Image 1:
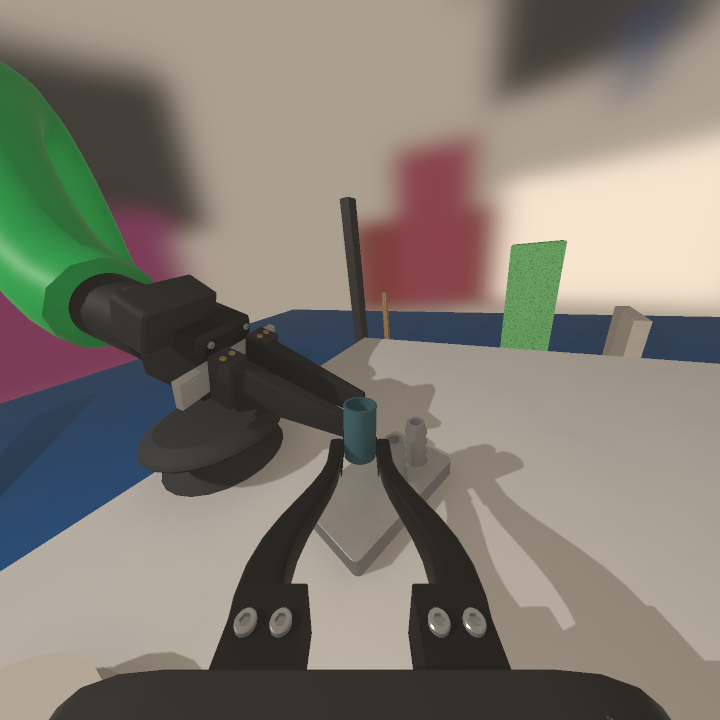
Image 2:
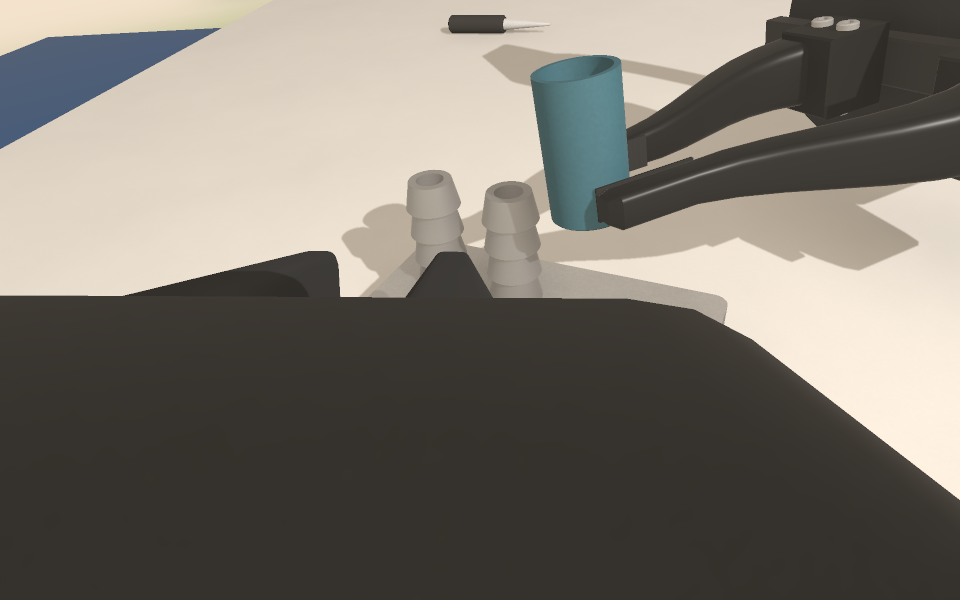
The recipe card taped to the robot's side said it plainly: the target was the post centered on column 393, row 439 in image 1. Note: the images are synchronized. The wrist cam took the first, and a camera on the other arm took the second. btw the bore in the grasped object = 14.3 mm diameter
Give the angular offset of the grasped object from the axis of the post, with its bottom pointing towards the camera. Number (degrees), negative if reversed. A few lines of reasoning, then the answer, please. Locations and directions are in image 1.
Bottom at (360, 454)
20 mm back along its center line: (360, 421)
If it were straight, that would be at (356, 423)
The difference has a component of 1.8 px farther from the camera
At about 1.18 px/mm, that's 1.8 / 1.18 = 1.5 mm
Its upper end leans asin(1.5 / 20) = 4° that way, so its bottom points closer to the camera
=> 4
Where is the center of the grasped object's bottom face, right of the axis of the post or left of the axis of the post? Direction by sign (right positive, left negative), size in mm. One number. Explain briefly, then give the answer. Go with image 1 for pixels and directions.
Bottom at (360, 454), post at (393, 439)
Gap along the axis ≈ 1.1 mm
Pushed straight on, it lands at (360, 456)
Its miss has a component of 34.7 px left
Scale that way ≈ 1.82 px/mm
Offset = 34.7 / 1.82 = 19.1 mm
=> -19.1
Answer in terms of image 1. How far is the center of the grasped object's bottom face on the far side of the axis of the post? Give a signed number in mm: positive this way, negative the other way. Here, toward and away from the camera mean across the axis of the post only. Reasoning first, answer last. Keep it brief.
Image 1: bottom at (360, 454), post at (393, 439)
Image 2: bottom at (591, 212), post at (508, 191)
Let g be the gap along the axis, d the offset away from image 1's camera, and s the offset to the right in image 1
s ≈ -19.1 mm
In image 1 it looks -7.1 mm out along the axis: 0.78 g + 0.63 d + 0.05 s = -7.1
In image 2 it looks 16.9 mm across the axis (right is positive): -0.94 d - 0.33 s = 16.9
Solving: g = 1.2 mm, d = -11.3 mm
=> -11.3
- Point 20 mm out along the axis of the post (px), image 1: (391, 409)
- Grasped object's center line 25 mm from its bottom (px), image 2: (577, 93)
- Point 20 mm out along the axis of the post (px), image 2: (502, 106)
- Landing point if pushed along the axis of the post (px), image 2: (591, 216)
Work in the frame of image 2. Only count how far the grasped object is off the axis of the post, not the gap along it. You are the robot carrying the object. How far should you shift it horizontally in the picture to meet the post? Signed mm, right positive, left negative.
-17.8 mm
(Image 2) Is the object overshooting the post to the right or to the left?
right
